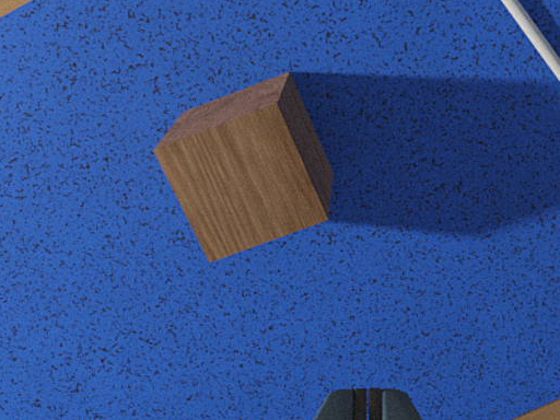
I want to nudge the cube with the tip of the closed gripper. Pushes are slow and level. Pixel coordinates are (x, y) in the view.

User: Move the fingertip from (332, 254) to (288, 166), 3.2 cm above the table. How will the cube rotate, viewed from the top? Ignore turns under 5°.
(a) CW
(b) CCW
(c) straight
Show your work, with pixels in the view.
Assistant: In the view, it goes mostly up.
The center of mass is at (251, 162). Projected to the push's height, it's at (248, 169).
The push's line passes right of the center of mass.
Pushing up, right of the center of mass, turns it counterclockwise.
Answer: b
